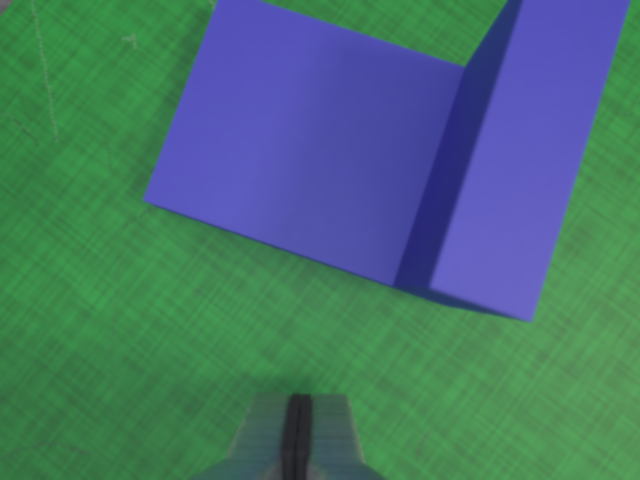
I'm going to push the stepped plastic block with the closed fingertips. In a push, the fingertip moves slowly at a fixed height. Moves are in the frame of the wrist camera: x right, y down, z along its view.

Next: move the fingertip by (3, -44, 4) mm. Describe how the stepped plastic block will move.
It slides, and turns clockwise by about 10° (seen from above).
